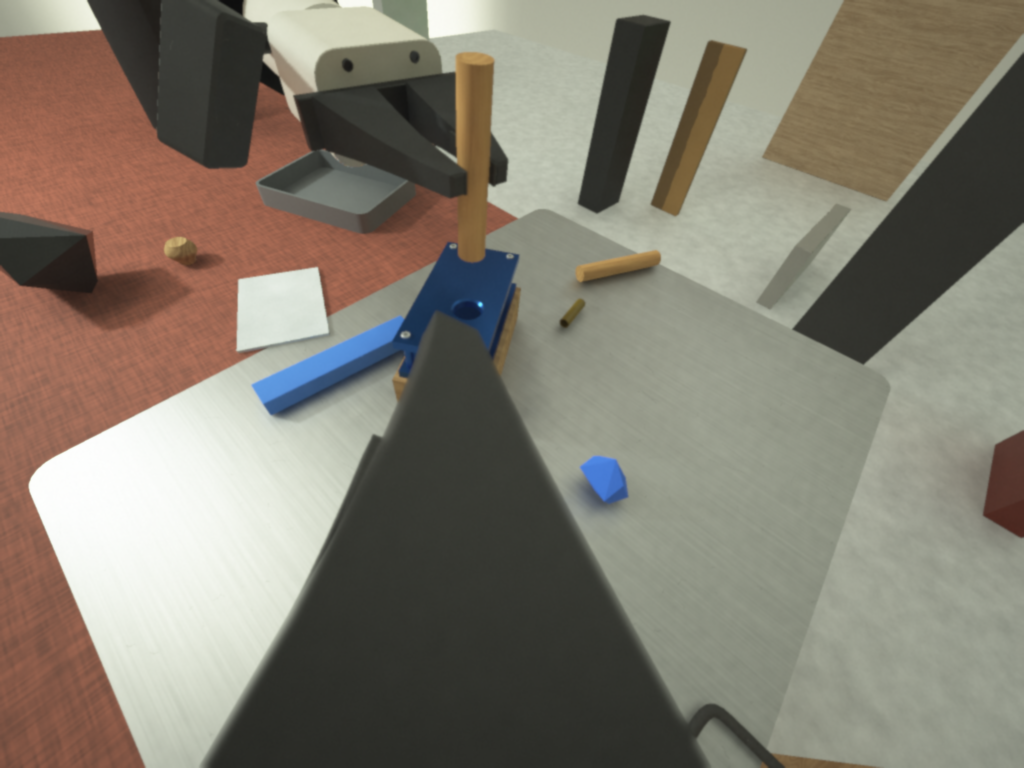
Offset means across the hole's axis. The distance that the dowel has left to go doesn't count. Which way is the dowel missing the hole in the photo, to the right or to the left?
It's missing it to the right.

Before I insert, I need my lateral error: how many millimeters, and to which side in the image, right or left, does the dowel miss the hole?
2 mm, right

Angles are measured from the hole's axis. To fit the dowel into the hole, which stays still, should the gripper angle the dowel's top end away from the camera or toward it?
Angle the top end 3 degrees away from the camera.

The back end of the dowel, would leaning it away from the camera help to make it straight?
Yes

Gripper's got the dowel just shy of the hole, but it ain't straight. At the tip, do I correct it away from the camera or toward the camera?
Toward

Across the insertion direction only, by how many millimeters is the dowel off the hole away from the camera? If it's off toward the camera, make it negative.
+3 mm
